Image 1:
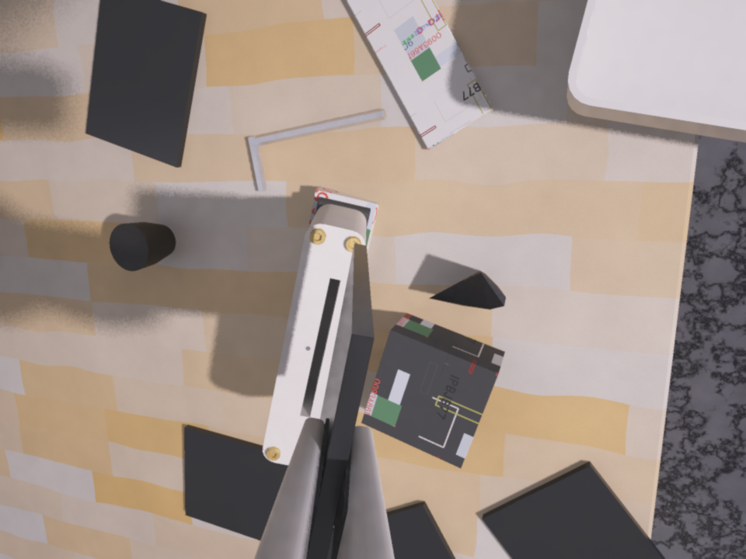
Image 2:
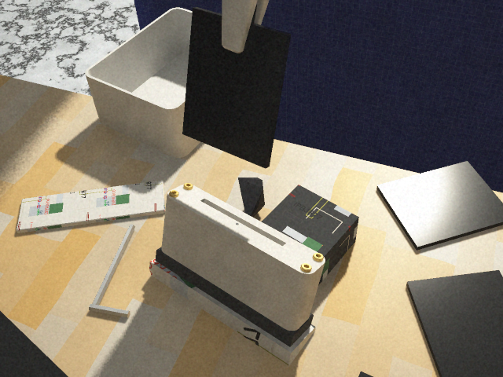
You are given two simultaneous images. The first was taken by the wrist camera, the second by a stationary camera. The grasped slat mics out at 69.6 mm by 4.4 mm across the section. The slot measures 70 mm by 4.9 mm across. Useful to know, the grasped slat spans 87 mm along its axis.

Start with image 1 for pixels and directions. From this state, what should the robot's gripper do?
Swing the grasped slat's rear end 3° away from the viewer, pivoting on its leading end. Shift the grasped slat 8 mm to the left and 27 mm away from the viewer. Then push it straight in.
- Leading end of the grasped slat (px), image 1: [342, 335]
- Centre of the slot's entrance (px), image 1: [319, 350]
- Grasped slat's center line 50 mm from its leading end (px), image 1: [337, 402]
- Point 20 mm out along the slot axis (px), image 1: [315, 371]
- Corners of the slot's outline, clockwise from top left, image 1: [329, 277], [340, 280], [310, 417], [299, 415]
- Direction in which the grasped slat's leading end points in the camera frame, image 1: [-0.03, -0.27, 0.96]
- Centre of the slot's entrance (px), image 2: [241, 221]
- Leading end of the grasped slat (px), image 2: [224, 150]
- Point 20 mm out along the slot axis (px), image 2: [246, 196]
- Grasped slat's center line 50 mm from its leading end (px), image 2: [232, 78]
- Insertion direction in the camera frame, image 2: [-0.16, 0.85, 0.50]
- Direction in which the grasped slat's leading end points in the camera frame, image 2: [-0.13, 0.87, 0.47]
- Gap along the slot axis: 41 mm
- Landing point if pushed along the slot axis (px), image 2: [216, 200]
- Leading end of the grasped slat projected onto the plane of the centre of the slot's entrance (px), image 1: [347, 297]
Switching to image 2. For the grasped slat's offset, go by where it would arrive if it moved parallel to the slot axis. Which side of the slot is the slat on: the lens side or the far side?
the far side
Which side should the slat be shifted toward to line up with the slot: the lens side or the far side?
the lens side
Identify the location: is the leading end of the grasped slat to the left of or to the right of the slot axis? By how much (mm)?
Left, 20 mm
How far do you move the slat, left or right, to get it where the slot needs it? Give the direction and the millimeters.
20 mm right
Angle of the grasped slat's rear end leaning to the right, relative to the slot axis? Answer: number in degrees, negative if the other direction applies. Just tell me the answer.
-2
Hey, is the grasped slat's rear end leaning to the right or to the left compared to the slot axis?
Left
